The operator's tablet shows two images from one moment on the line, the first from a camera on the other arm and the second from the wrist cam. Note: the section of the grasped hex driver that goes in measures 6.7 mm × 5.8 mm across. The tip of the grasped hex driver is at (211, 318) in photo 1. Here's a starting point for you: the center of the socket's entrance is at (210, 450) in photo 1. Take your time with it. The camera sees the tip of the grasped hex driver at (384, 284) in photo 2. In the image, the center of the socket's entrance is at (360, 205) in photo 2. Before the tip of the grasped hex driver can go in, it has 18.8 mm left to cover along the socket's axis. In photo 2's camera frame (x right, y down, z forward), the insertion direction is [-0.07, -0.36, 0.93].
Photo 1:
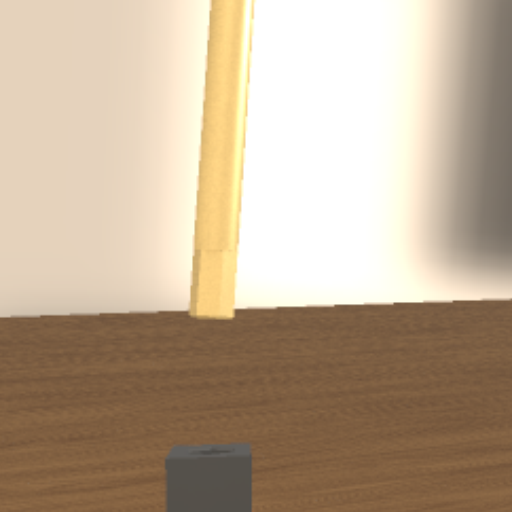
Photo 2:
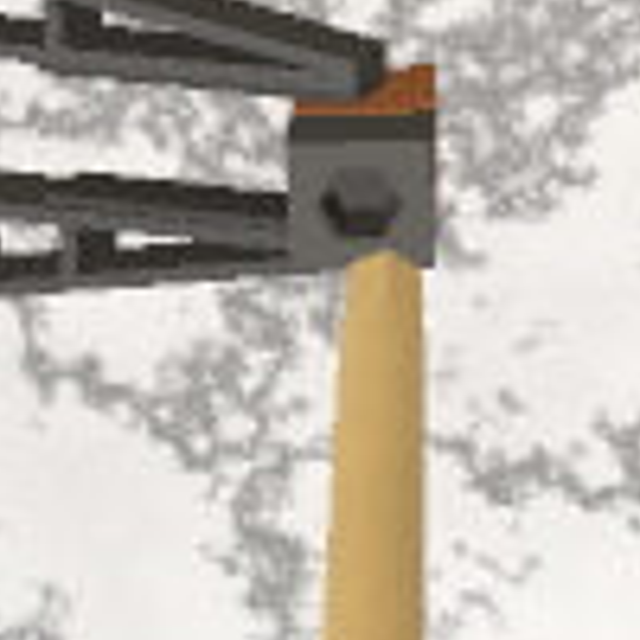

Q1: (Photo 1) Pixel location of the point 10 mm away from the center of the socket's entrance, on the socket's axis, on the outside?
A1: (209, 380)

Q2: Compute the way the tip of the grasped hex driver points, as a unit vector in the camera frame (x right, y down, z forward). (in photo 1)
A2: [-0.06, 0.99, -0.11]

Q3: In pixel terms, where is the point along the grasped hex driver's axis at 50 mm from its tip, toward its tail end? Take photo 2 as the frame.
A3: (374, 605)

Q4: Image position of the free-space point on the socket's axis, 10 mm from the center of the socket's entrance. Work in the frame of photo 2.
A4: (356, 244)

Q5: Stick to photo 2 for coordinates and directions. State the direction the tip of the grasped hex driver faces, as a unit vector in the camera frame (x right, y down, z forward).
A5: [-0.08, -0.44, 0.90]

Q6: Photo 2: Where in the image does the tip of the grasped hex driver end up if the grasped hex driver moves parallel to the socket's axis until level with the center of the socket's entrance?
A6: (390, 208)

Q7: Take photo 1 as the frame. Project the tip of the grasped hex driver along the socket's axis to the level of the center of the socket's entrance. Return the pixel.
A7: (213, 447)

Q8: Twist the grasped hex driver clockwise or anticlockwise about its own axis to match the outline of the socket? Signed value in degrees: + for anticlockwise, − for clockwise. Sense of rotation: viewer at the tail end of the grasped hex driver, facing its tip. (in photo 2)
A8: -23

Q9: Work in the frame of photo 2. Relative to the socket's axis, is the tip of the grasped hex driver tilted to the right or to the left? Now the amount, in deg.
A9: Left, 1°

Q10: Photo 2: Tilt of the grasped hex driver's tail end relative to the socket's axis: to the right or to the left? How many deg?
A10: Right, 1°

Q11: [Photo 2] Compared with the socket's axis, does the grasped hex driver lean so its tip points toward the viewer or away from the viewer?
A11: Toward

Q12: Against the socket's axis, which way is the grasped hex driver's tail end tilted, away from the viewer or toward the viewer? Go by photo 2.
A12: Away

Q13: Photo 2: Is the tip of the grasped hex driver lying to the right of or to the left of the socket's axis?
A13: Right

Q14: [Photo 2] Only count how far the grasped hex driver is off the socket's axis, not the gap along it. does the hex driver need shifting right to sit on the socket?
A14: no

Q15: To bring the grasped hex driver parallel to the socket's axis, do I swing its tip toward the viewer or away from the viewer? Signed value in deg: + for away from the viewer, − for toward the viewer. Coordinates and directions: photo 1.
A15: +1

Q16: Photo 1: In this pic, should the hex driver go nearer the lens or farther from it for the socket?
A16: Nearer

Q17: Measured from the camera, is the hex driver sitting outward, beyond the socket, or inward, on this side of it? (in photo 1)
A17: Outward
